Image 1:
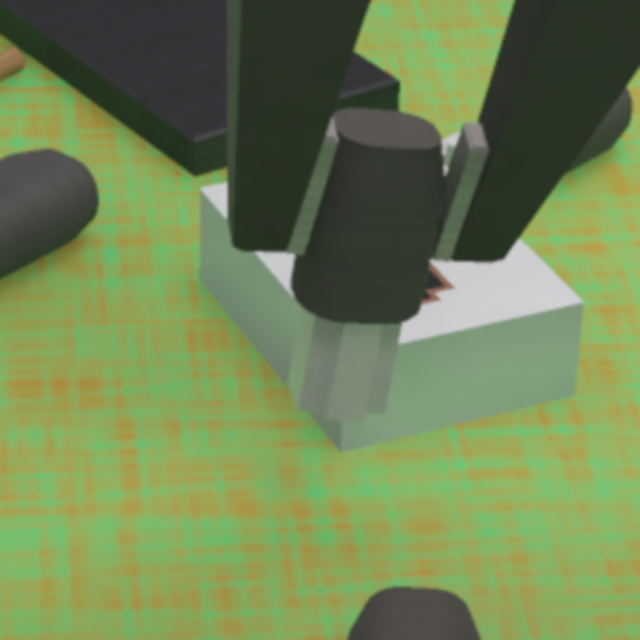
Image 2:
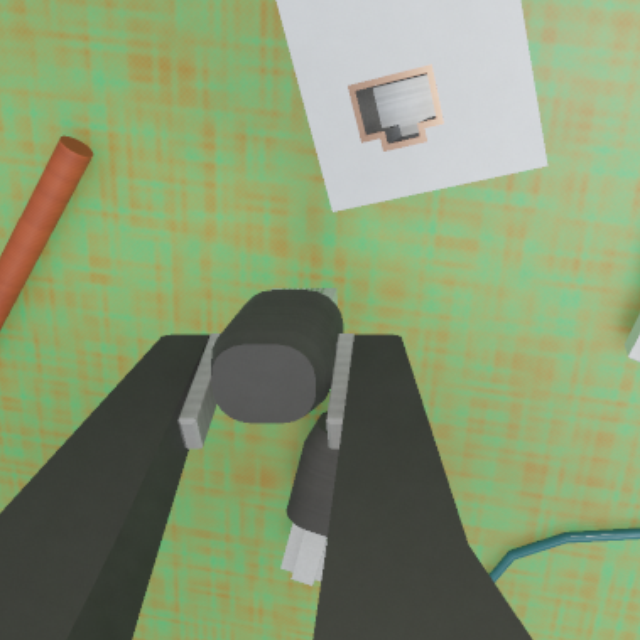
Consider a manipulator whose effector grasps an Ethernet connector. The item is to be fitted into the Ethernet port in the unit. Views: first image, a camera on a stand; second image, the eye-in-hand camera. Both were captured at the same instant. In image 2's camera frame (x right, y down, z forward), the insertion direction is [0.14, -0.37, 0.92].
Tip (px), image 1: (335, 400)
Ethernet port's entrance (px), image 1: (396, 282)
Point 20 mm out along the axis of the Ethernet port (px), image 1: (402, 159)
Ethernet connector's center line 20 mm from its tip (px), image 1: (361, 265)
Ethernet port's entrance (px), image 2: (395, 104)
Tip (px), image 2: (305, 305)
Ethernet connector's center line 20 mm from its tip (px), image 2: (287, 339)
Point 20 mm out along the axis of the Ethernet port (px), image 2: (372, 111)
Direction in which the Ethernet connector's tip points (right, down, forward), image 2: [0.00, -0.34, 0.94]
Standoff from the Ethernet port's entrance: 3.9 mm
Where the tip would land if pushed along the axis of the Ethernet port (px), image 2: (311, 298)
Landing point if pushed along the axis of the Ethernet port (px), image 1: (335, 425)
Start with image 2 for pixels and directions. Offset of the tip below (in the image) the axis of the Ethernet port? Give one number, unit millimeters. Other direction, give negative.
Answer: +34.1
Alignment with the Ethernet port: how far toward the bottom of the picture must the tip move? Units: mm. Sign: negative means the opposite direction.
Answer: -34.1
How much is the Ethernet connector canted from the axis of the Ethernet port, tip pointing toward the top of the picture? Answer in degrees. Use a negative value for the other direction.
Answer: -2
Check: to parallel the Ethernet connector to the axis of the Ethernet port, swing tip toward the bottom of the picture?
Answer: No
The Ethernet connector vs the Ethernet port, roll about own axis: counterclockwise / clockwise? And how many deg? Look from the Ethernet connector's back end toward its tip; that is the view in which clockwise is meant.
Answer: 13 degrees clockwise
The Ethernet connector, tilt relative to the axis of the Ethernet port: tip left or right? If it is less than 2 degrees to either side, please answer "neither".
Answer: Left
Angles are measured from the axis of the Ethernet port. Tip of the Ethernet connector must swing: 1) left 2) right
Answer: 2
